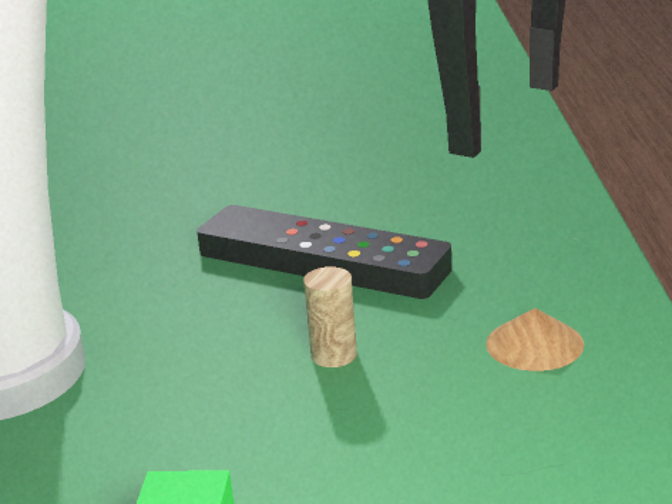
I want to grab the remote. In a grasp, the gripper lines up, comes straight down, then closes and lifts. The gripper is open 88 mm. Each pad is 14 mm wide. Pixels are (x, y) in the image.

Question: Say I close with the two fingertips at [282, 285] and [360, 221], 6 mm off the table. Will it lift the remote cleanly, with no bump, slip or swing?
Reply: Yes.
